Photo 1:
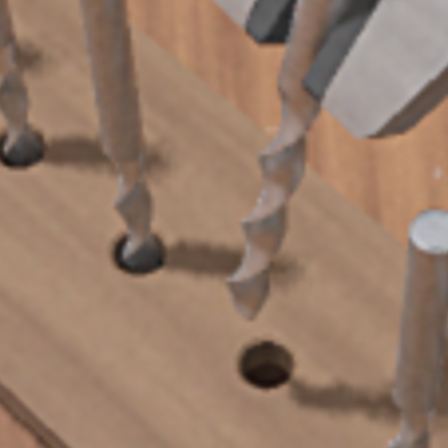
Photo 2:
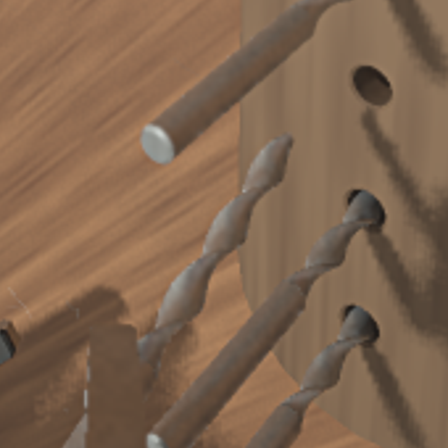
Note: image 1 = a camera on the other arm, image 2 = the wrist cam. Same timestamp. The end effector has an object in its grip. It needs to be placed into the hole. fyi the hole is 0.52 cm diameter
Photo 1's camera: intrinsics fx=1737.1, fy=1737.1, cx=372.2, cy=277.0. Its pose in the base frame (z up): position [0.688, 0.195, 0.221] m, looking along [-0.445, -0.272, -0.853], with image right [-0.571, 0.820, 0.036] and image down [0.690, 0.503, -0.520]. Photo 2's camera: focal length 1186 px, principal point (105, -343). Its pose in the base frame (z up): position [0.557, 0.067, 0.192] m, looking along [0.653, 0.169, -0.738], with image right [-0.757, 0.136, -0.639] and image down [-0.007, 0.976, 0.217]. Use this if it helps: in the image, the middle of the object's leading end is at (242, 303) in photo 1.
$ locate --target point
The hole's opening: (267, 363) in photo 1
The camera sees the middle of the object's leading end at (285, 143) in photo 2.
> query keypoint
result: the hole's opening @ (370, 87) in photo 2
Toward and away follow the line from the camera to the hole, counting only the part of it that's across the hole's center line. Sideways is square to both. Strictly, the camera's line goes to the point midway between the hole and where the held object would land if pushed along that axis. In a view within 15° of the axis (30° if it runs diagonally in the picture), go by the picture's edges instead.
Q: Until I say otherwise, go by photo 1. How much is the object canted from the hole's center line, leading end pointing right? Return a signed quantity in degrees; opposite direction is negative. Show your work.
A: Leading end at (242, 303)
30 mm back along its center line: (299, 96)
If it were straight, that would be at (231, 91)
The difference has a component of 68.0 px right
At about 13.89 px/mm, that's 68.0 / 13.89 = 4.9 mm
Its back end leans asin(4.9 / 30) = 9° that way, so its leading end points left
So: -9

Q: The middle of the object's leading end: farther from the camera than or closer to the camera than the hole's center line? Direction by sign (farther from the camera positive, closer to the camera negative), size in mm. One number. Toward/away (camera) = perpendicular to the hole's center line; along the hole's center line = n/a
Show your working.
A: Photo 1: leading end at (242, 303), hole at (267, 363)
Photo 2: leading end at (285, 143), hole at (370, 87)
Let g be the gap along the axis, d the offset away from photo 1's camera, and s the offset to the right in photo 1
s ≈ -2.0 mm
In photo 1 it looks 5.3 mm out along the axis: 0.48 g + 0.88 d + 0.01 s = 5.3
In photo 2 it looks 11.4 mm out along the axis: 0.67 g - 0.73 d + 0.13 s = 11.4
Solving: g = 15.0 mm, d = -2.2 mm
So: -2.2

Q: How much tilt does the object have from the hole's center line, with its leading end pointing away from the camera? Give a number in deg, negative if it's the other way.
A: +1
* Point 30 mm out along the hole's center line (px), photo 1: (261, 183)
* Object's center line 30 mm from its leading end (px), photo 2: (150, 353)
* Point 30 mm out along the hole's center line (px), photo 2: (232, 228)
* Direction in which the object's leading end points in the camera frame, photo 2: [0.54, -0.35, 0.77]
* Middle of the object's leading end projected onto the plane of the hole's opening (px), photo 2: (349, 80)
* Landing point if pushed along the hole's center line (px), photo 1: (247, 384)
